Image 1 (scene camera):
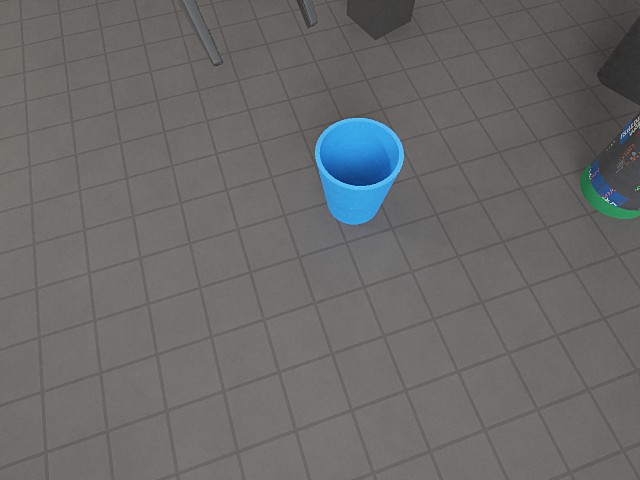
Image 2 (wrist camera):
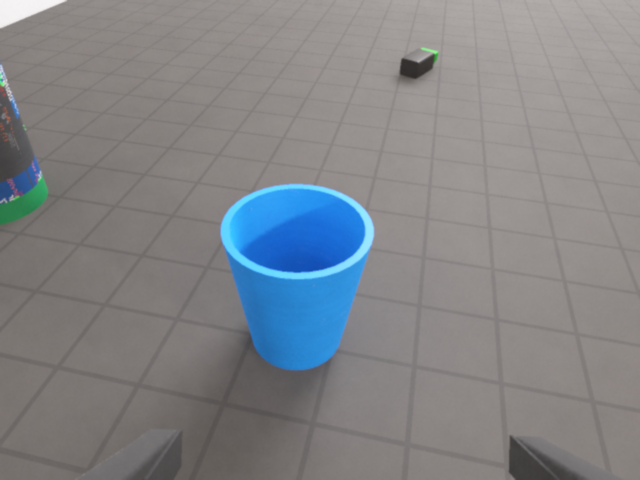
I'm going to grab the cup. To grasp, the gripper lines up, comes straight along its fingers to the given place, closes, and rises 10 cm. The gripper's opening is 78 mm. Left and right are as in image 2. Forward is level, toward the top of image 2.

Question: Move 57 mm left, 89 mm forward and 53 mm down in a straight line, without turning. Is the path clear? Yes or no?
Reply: No
